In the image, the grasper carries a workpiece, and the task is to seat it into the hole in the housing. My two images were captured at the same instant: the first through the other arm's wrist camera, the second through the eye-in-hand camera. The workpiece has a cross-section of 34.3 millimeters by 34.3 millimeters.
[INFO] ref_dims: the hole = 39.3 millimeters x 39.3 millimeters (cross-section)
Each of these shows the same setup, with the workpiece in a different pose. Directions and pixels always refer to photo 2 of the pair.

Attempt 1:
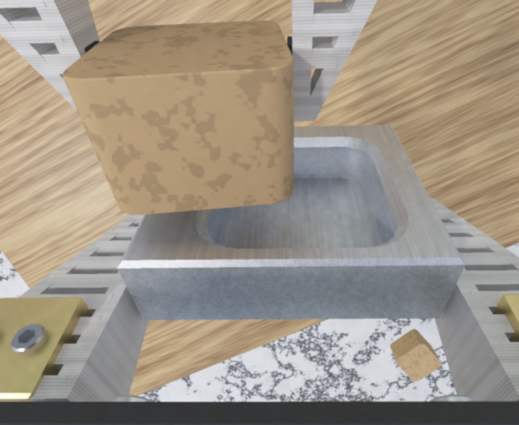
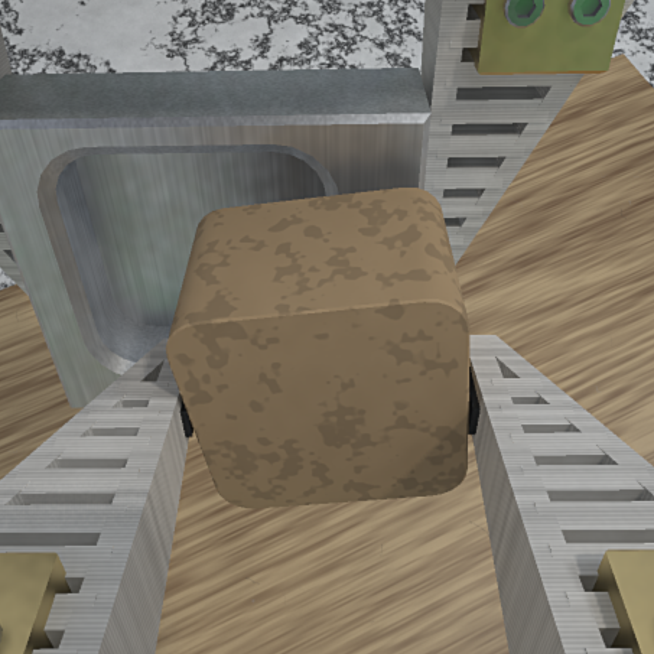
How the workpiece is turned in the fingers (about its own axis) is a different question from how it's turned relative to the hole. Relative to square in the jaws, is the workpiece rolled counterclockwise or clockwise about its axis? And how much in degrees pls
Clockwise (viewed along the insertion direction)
Counterclockwise, 6°

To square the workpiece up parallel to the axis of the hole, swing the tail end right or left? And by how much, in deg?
0°

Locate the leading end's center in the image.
(328,299)

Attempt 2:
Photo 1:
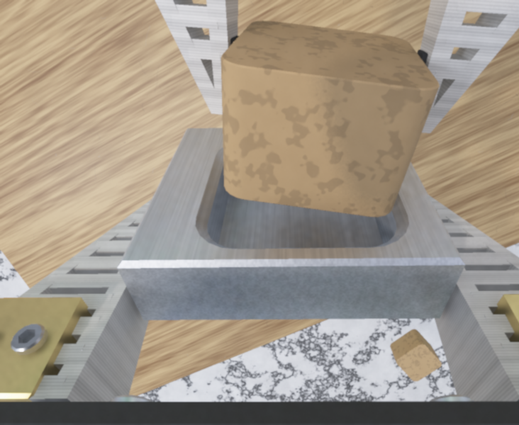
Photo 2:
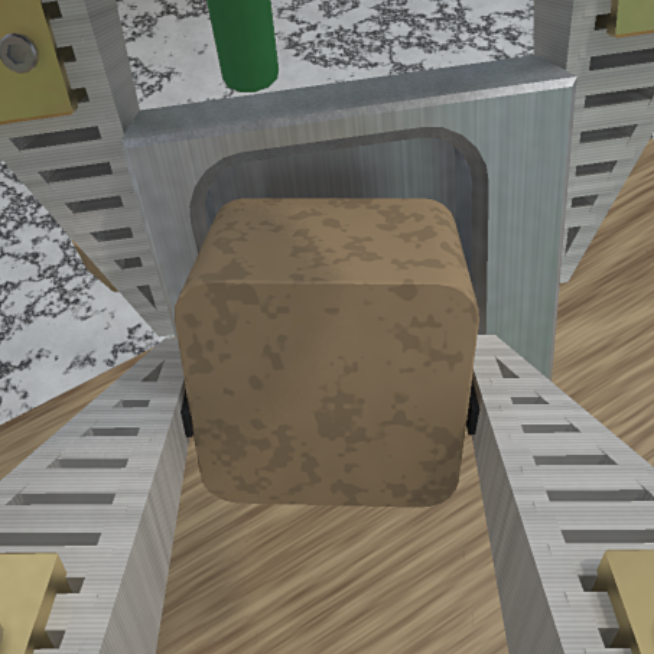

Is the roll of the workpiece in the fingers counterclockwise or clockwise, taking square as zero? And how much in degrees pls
0°

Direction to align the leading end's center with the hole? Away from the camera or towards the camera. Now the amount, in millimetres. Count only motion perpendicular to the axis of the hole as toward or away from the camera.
Towards, 2 mm

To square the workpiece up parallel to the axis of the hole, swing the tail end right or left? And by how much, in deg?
Right, 7°

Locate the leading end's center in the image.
(334,306)

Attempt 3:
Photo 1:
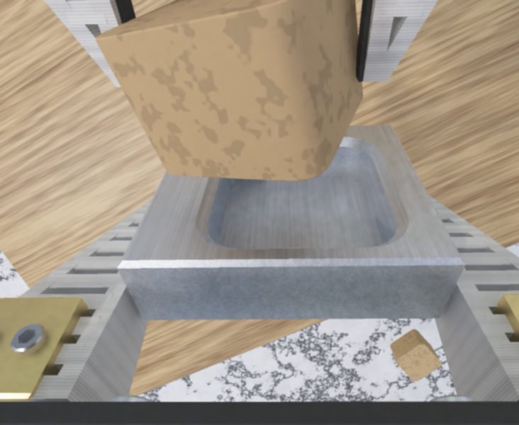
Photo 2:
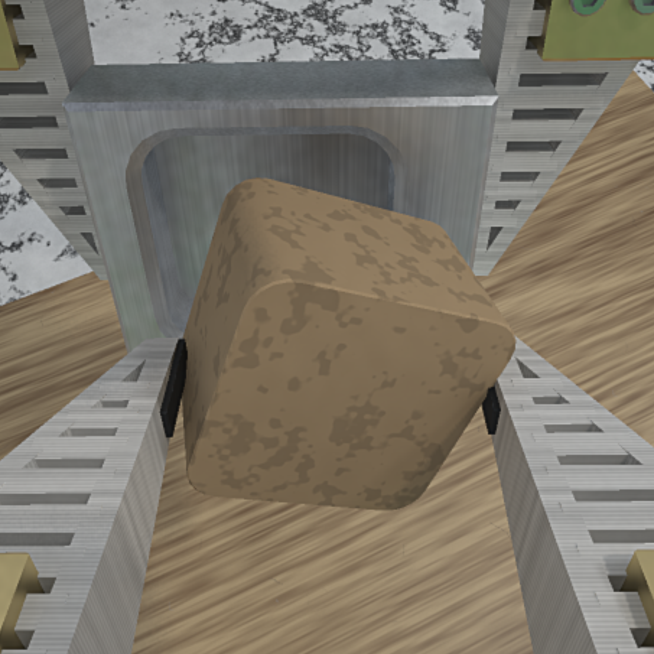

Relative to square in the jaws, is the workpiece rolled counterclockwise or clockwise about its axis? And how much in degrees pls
Clockwise, 22°

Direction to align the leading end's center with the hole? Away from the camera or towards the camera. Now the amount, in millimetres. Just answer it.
Away, 1 mm

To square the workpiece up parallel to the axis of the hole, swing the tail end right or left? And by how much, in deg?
Left, 12°

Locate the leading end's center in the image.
(311,302)

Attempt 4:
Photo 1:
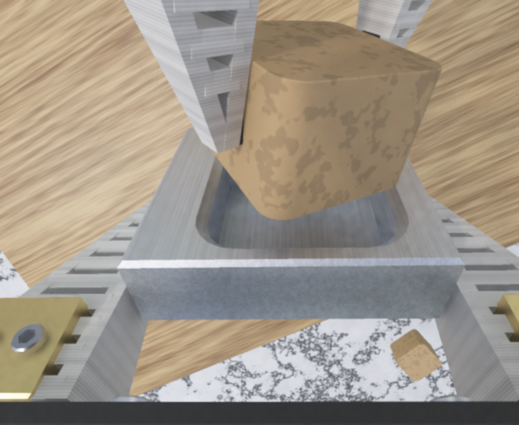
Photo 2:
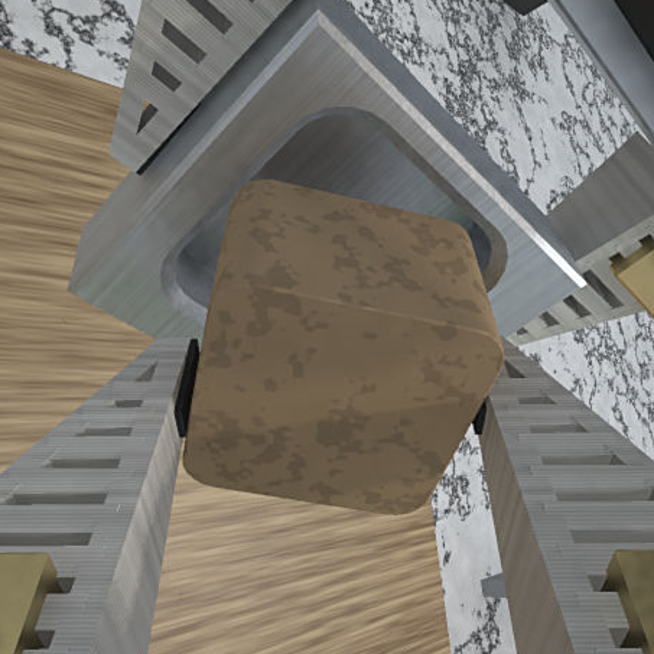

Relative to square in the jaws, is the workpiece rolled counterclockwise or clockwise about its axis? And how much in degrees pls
Clockwise, 15°

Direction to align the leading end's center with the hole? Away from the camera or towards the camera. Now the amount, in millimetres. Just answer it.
Towards, 1 mm

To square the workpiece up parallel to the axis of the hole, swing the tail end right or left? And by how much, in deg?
Right, 5°

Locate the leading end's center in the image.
(331,300)

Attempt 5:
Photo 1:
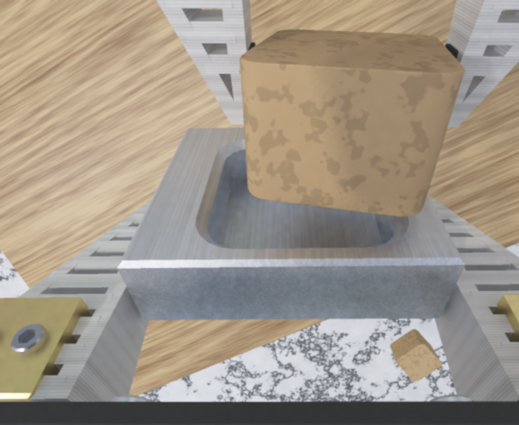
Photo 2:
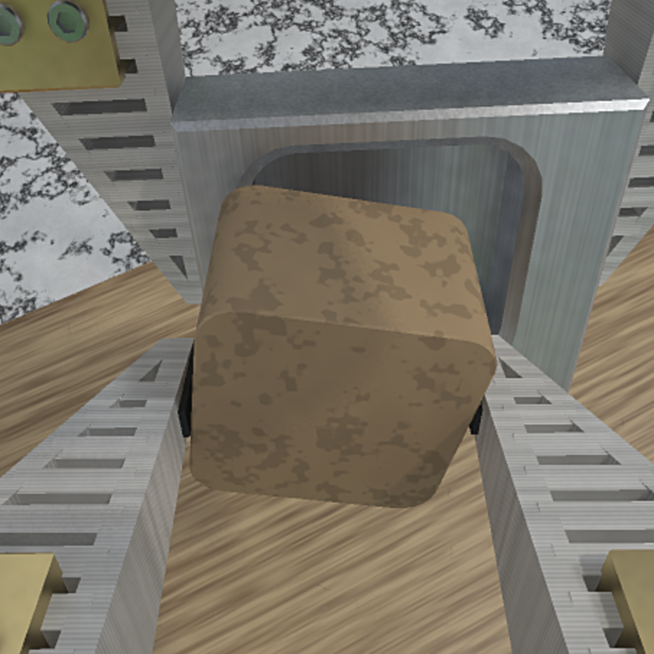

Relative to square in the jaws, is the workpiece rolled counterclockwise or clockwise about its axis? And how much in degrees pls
Clockwise, 10°

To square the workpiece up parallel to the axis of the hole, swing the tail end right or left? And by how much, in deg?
Right, 2°

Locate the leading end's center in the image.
(330,296)
